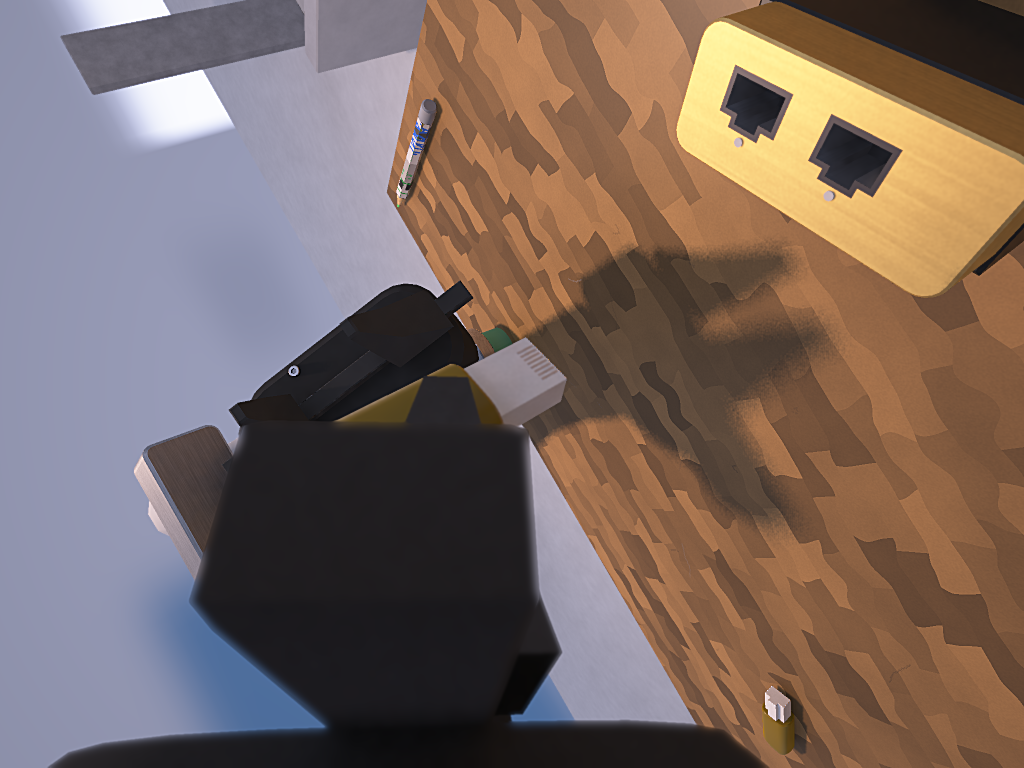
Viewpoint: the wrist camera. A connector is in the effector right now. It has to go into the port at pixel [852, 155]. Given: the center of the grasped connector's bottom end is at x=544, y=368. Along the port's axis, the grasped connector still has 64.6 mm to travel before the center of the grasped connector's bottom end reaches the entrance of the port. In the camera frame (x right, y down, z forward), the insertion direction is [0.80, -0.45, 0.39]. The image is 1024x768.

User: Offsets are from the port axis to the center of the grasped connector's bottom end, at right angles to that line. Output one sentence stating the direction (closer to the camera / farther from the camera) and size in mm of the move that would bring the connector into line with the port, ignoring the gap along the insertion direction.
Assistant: Move it 25 mm closer to the camera.
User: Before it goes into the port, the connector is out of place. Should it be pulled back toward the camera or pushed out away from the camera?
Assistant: Pulled back
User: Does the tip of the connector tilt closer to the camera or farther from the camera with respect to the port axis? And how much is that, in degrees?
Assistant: farther, 3°
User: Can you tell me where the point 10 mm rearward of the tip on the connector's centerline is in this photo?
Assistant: x=500, y=392
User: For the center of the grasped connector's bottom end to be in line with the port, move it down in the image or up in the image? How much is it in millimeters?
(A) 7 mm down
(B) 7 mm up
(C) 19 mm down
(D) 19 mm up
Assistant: B
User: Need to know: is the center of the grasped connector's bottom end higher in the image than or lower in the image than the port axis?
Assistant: lower
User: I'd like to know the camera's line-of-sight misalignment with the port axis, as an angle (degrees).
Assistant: 32°
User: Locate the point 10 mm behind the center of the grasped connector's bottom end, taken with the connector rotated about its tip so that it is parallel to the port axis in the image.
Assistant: x=499, y=393
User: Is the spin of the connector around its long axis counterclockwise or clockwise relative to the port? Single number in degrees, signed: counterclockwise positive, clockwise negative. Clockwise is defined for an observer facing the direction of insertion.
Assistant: 0
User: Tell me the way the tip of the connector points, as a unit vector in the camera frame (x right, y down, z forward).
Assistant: [0.79, -0.43, 0.43]
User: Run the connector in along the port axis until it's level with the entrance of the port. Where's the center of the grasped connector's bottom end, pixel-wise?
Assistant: x=766, y=243
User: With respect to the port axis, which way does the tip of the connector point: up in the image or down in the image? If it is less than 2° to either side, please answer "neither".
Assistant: neither
